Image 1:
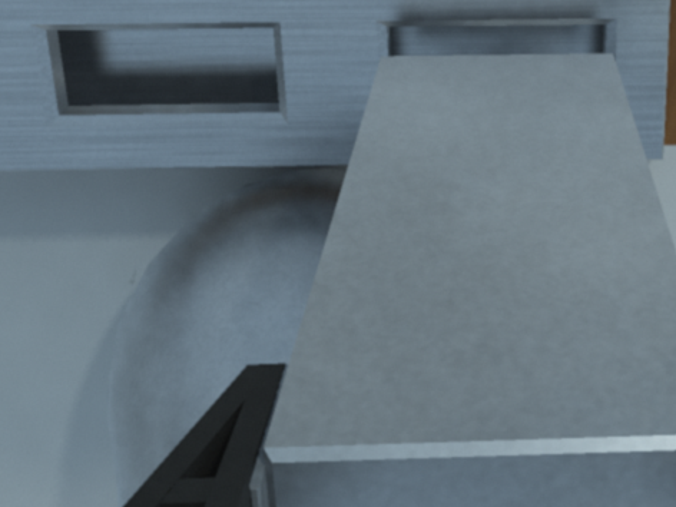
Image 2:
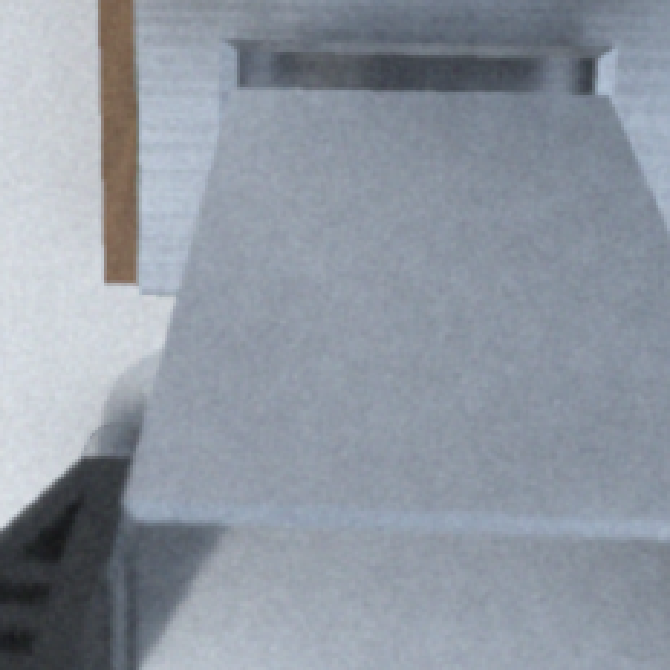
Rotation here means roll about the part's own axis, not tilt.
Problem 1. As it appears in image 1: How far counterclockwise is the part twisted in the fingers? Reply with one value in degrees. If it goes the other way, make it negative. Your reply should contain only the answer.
0.0
